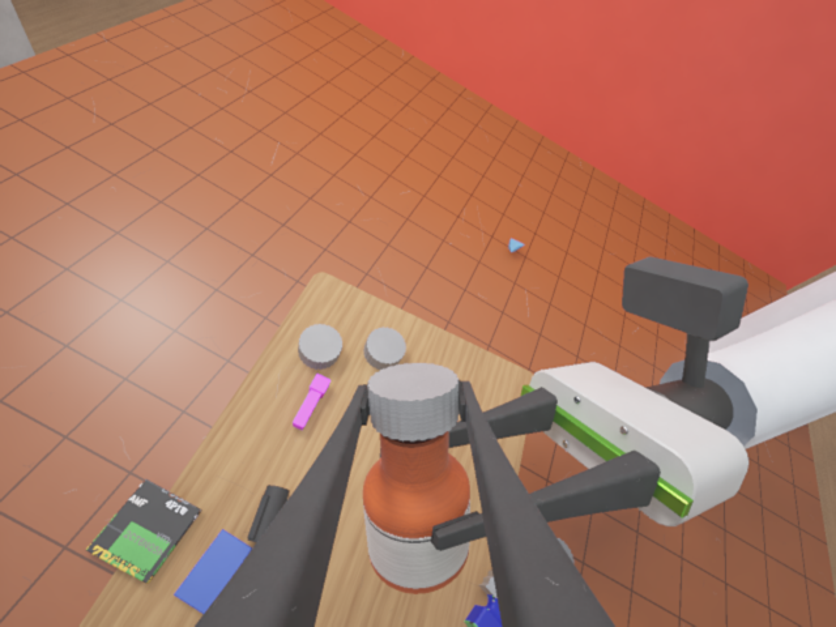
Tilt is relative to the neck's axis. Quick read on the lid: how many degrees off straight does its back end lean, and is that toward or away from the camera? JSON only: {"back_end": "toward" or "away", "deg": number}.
{"back_end": "away", "deg": 7}
